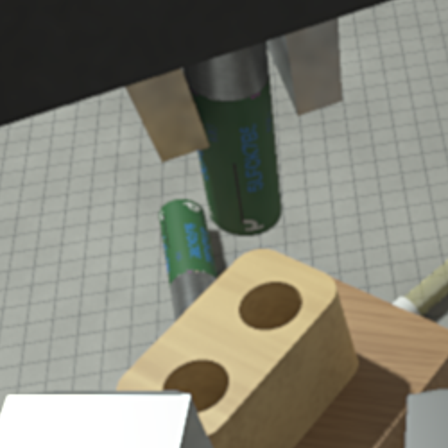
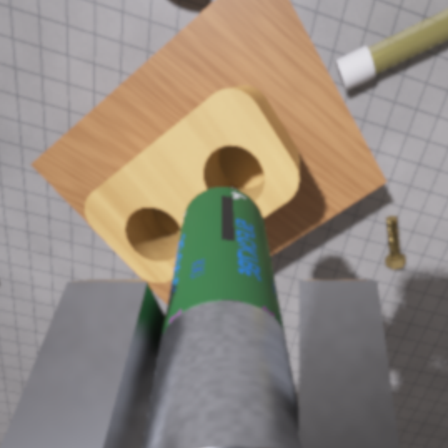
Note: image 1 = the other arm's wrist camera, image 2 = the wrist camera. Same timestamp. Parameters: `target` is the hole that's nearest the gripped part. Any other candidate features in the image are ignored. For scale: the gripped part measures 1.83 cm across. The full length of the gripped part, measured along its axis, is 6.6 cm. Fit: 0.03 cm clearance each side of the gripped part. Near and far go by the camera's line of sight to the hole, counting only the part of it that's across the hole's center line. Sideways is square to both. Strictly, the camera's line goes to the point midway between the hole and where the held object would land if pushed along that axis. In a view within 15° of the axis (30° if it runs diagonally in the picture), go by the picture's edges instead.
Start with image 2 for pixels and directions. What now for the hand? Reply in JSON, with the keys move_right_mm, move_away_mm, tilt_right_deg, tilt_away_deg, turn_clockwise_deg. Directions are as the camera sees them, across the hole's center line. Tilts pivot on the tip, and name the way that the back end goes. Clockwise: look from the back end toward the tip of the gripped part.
{"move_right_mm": -3.9, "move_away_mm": -0.4, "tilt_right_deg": -11, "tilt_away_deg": -1, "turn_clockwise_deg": 0}
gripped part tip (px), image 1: x=245, y=210
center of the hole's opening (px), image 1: x=270, y=305
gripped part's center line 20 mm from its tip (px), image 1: x=237, y=150
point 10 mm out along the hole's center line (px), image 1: x=261, y=281
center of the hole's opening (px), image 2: x=234, y=177
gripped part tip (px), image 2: x=224, y=225
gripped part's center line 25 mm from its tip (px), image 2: x=224, y=286
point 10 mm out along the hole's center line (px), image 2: x=228, y=185
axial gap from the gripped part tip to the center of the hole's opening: 37.3 mm
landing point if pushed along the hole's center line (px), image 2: x=244, y=186
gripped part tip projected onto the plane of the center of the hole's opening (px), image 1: x=282, y=307

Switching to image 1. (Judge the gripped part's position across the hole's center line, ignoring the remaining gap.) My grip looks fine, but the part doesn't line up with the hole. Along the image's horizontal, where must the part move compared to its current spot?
To the left of it.

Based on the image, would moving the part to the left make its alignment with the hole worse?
No
